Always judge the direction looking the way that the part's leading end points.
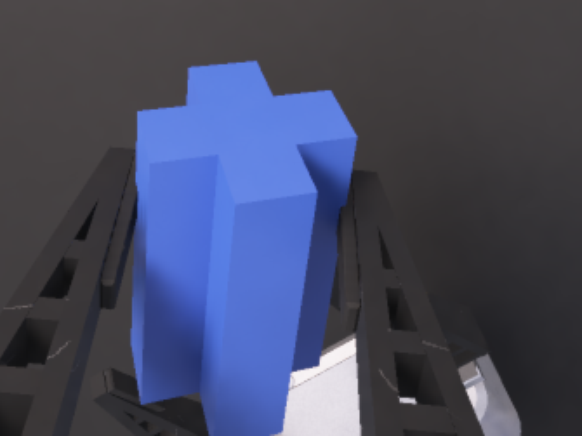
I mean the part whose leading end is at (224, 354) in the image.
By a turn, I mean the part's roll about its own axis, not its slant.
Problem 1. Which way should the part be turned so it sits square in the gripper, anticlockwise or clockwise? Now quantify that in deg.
19 degrees clockwise

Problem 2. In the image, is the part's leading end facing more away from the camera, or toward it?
away
